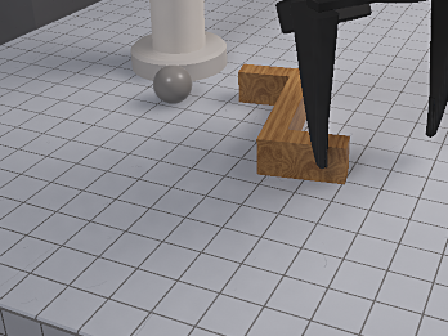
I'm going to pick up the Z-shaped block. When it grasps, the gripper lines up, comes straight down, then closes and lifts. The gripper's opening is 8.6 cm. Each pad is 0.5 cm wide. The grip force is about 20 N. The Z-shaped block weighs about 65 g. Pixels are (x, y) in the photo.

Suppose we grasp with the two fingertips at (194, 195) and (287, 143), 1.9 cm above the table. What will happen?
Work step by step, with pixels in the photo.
Way in: a finger hits the Z-shaped block at (290, 133).
Answer: A finger hits the Z-shaped block on the way in.
